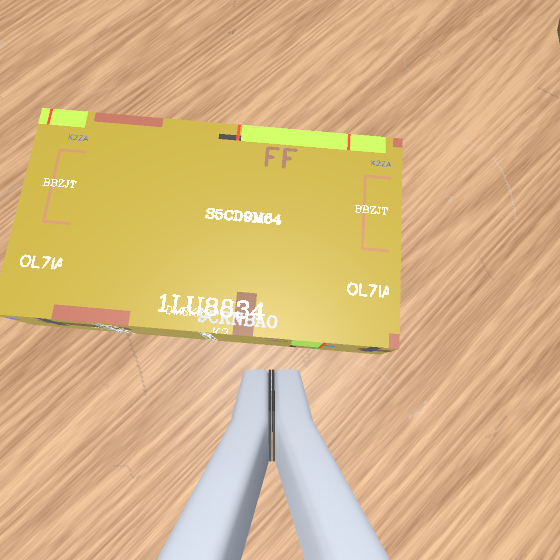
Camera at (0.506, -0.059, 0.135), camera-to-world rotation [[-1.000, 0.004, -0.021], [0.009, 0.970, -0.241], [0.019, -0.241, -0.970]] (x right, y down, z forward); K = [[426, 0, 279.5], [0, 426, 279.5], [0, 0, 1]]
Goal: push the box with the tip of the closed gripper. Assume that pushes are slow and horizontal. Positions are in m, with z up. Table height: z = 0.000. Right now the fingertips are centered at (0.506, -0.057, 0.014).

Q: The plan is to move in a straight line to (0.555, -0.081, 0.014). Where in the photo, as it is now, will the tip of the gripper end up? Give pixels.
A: (103, 307)

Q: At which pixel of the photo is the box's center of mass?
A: (214, 233)

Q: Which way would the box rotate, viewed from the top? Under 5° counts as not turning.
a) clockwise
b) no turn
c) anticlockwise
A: a

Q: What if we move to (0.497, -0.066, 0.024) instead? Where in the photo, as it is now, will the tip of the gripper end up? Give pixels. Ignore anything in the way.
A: (306, 358)

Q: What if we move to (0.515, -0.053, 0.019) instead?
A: (238, 409)
